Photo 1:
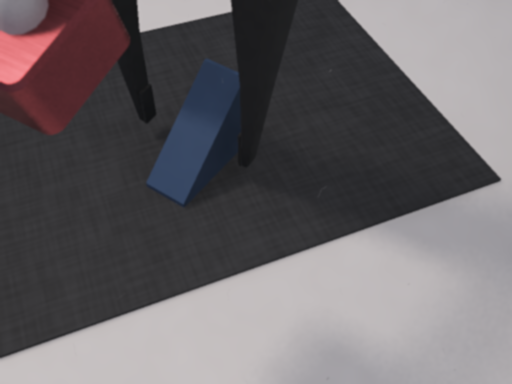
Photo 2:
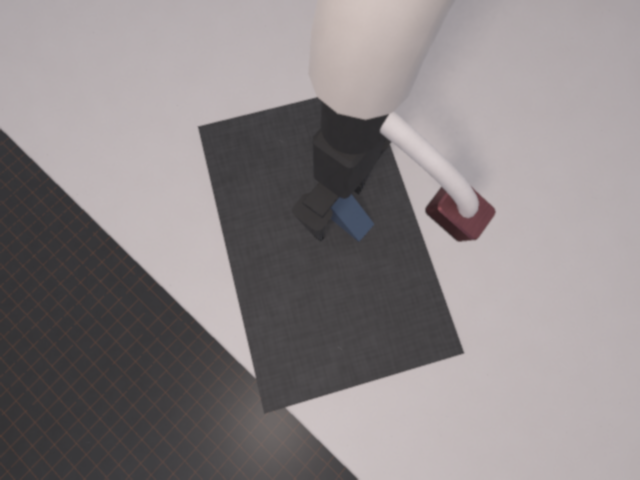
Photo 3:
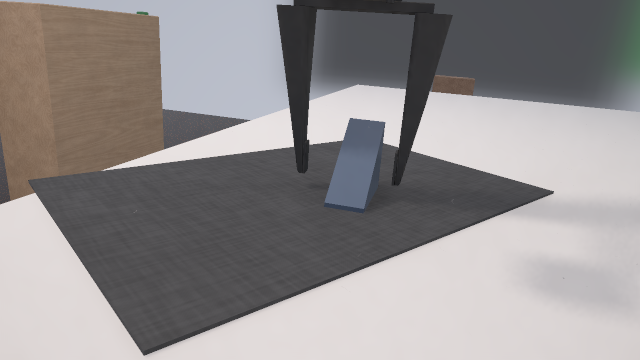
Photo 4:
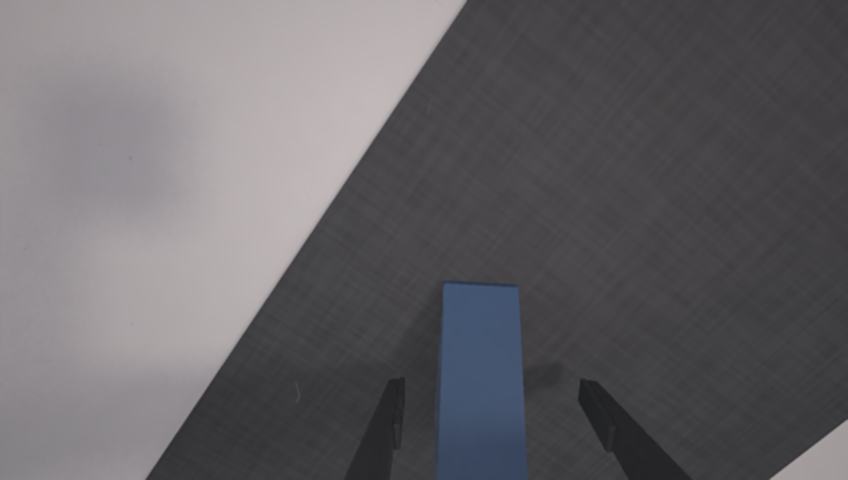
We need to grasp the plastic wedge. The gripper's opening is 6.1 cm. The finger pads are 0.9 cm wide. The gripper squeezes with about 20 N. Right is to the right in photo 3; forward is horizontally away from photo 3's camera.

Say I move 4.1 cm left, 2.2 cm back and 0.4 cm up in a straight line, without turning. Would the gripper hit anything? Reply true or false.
true
